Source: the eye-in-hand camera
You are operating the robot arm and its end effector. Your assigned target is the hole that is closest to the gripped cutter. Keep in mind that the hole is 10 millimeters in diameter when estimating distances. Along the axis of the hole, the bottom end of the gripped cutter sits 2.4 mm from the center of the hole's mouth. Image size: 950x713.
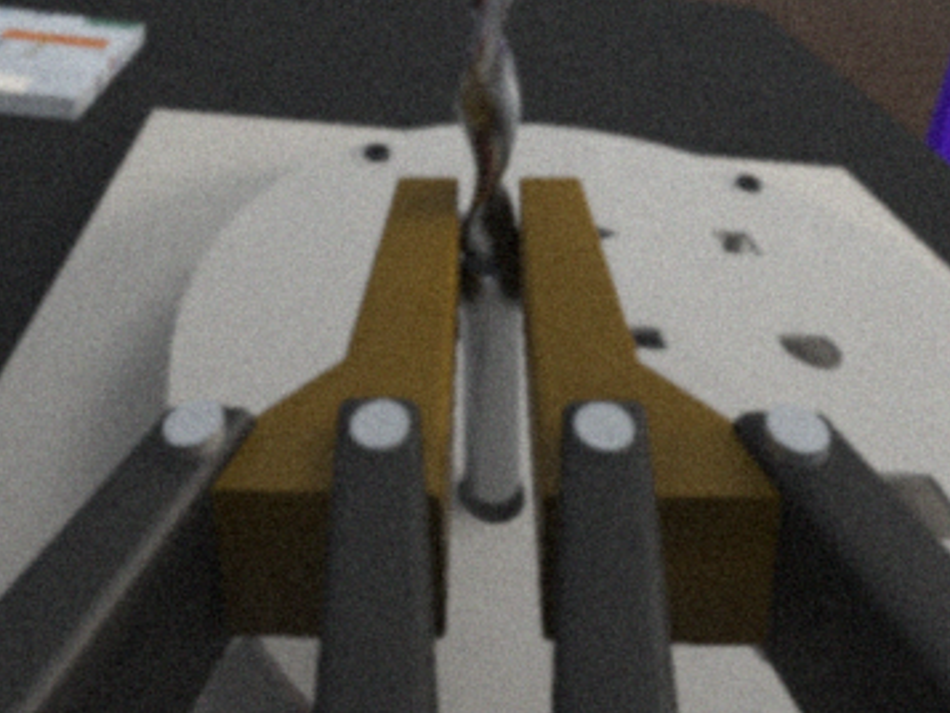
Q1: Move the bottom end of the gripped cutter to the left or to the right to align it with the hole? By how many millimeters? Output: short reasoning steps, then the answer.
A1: Leading end at (492, 481), hole at (490, 491)
Gap along the axis ≈ 2.4 mm
Pushed straight in, it lands at (489, 495)
Its miss has a component of 0.5 px to the left
Scale that way ≈ 7.26 px/mm
Offset = 0.5 / 7.26 = 0.1 mm
=> Right, 0.1 mm
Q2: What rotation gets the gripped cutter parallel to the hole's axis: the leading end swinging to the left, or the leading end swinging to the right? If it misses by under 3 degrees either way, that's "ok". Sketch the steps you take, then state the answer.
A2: Leading end at (492, 481)
50 mm back along its center line: (488, 161)
If it were straight, that would be at (553, 158)
The difference has a component of 62.4 px to the left
At about 8.16 px/mm, that's 62.4 / 8.16 = 7.6 mm
Its top leans asin(7.6 / 50) = 9° that way, so its leading end points to the right
=> Left
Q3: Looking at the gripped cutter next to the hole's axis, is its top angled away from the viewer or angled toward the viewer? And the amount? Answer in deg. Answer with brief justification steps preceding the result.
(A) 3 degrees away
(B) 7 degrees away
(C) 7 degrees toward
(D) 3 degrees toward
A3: If it were straight, the gripped cutter would be seen about 44° from end-on
It's seen about 41° from end-on
Its top leans 44 - 41 = 3° toward the viewer, so its leading end points away from the viewer
=> D
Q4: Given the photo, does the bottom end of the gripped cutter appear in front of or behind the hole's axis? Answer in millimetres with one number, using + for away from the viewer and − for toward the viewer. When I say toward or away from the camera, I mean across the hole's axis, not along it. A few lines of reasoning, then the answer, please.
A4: Leading end at (492, 481), hole at (490, 491)
Gap along the axis ≈ 2.4 mm
Pushed straight in, it lands at (489, 495)
Its miss has a component of 4.3 px toward the viewer
Scale that way ≈ 6.1 px/mm
Offset = 4.3 / 6.1 = 0.7 mm
=> -0.7
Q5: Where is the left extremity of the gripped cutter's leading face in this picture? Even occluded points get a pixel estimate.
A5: (470, 477)
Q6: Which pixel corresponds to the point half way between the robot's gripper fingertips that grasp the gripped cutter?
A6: (489, 229)
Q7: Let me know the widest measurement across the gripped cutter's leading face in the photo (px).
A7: 45 px
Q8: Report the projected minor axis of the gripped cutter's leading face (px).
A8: 39 px
